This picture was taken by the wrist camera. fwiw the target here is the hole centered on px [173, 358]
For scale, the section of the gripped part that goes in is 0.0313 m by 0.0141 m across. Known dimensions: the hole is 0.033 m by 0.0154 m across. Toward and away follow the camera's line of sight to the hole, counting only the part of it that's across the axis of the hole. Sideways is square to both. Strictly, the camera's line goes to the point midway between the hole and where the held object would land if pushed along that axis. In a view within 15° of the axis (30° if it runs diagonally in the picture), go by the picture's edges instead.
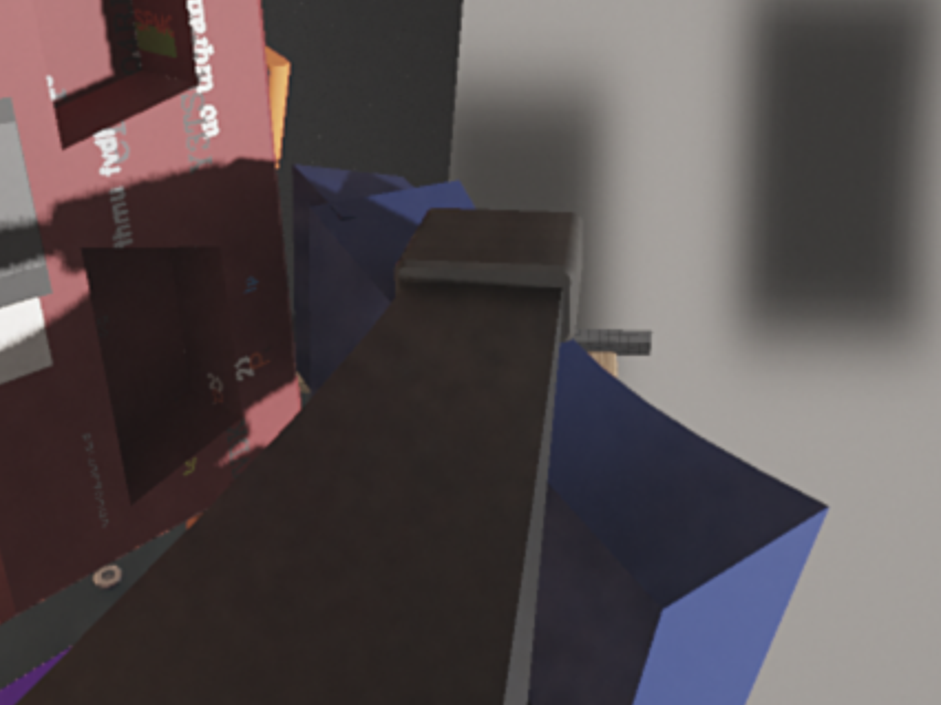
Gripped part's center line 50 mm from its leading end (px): x=564, y=513
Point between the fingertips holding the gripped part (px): x=507, y=397
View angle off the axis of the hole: 38°
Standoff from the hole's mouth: 5 mm
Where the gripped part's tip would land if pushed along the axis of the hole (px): x=319, y=248
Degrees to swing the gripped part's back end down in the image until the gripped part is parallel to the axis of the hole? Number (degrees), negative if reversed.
-19
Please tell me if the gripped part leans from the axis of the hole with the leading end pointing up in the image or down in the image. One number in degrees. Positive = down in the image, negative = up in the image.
-19
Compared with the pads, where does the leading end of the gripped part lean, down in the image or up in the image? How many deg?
Up, 11°
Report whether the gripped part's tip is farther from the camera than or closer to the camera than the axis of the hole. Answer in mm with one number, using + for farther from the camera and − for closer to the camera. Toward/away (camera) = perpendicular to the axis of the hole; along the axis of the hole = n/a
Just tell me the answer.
12
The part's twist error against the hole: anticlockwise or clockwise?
The twist error is anticlockwise.
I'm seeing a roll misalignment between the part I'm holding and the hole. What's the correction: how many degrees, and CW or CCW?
2° CW
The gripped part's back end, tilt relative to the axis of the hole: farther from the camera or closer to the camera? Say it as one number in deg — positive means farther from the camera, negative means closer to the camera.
-5
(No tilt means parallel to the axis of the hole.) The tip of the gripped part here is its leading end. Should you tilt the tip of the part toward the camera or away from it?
toward
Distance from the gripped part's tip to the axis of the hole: 23 mm
